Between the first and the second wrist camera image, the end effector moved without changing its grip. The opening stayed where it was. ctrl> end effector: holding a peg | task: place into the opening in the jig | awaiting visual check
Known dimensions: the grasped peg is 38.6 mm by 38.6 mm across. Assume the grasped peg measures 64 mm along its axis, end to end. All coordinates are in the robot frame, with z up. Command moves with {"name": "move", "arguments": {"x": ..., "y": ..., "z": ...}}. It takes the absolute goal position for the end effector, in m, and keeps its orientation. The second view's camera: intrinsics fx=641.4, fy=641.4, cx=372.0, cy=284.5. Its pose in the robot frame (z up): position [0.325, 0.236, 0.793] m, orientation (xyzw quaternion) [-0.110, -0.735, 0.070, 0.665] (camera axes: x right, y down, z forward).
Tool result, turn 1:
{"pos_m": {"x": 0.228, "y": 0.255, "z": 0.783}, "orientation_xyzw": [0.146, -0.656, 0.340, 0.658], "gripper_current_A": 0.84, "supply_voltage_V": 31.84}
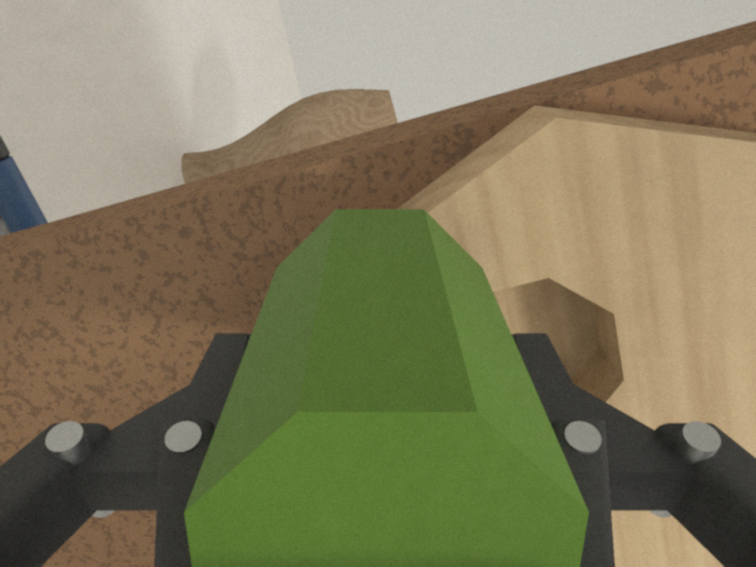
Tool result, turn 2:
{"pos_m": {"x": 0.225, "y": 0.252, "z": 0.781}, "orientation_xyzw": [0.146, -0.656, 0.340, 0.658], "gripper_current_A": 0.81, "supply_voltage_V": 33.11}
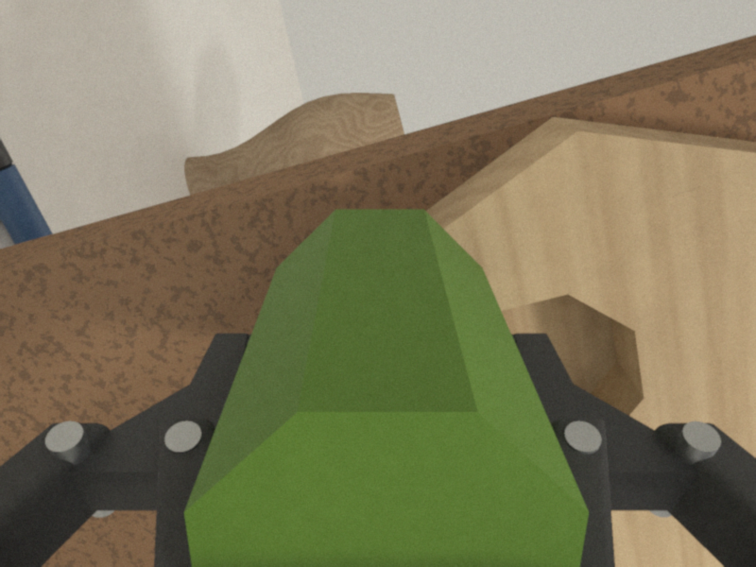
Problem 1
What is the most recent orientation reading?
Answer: [0.146, -0.656, 0.340, 0.658]
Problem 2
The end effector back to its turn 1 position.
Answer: {"name": "move", "arguments": {"x": 0.228, "y": 0.255, "z": 0.783}}
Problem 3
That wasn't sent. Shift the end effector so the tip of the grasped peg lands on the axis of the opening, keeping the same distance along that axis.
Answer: {"name": "move", "arguments": {"x": 0.216, "y": 0.278, "z": 0.808}}
